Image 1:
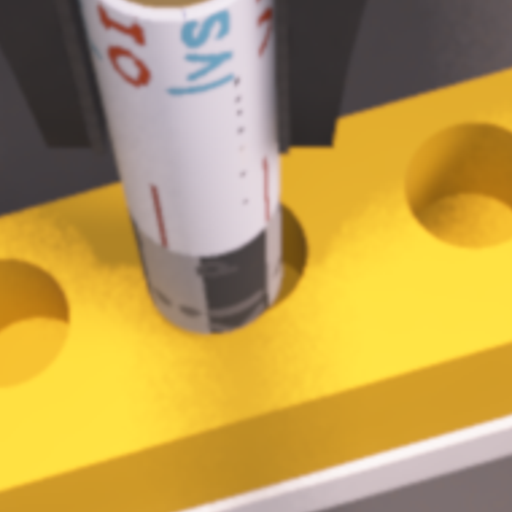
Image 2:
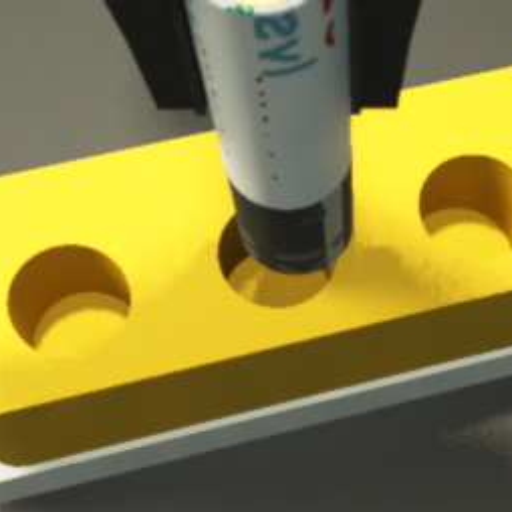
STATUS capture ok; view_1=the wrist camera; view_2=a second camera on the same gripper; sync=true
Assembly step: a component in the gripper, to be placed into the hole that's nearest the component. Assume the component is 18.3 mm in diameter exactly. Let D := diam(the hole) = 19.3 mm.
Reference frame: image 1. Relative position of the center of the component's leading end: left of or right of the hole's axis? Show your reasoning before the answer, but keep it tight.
Tip at (213, 272), hole at (238, 253)
Gap along the axis ≈ 2.5 mm
Pushed straight in, it lands at (215, 281)
Its miss has a component of 28.5 px left
Scale that way ≈ 7.34 px/mm
Offset = 28.5 / 7.34 = 3.9 mm
Answer: Left
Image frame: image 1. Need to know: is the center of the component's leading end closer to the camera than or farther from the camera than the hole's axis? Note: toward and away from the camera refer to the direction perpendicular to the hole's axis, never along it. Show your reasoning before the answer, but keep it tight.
Image 1: tip at (213, 272), hole at (238, 253)
Image 2: tip at (296, 223), hole at (277, 252)
Let g be the gap along the axis, d the offset away from image 1's camera, and s the offset to the right in image 1
s ≈ -3.9 mm
In image 1 it looks -1.7 mm out along the axis: 0.48 g + 0.88 d + 0.02 s = -1.7
In image 2 it looks 4.6 mm out along the axis: 0.43 g - 0.89 d - 0.18 s = 4.6
Solving: g = 2.5 mm, d = -3.2 mm
Answer: Closer
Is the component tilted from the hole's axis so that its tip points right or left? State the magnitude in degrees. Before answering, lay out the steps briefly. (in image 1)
Tip at (213, 272)
50 mm back along its center line: (183, 35)
If it were straight, that would be at (149, 37)
The difference has a component of 33.0 px right
At about 10.15 px/mm, that's 33.0 / 10.15 = 3.3 mm
Its top leans asin(3.3 / 50) = 4° that way, so its tip points left
Answer: Left, 4°
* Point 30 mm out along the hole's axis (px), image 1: (209, 129)
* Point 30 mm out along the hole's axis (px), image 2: (275, 155)
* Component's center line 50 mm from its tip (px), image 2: (271, 26)
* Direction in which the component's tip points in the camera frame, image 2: [0.00, 0.24, 0.97]
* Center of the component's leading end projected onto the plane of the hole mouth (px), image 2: (296, 230)
